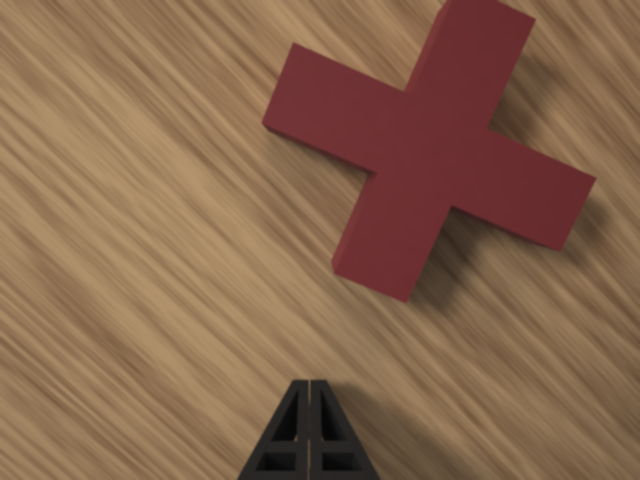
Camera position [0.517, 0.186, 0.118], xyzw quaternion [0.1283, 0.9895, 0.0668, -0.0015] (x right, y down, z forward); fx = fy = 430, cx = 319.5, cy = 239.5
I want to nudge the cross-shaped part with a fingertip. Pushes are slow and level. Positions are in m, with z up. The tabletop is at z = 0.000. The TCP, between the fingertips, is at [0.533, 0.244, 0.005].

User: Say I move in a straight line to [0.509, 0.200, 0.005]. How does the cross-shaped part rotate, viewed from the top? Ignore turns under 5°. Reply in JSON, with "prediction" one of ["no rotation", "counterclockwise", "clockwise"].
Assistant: {"prediction": "clockwise"}

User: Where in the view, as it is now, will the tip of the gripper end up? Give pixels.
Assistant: [353, 224]

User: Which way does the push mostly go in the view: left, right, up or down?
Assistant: up
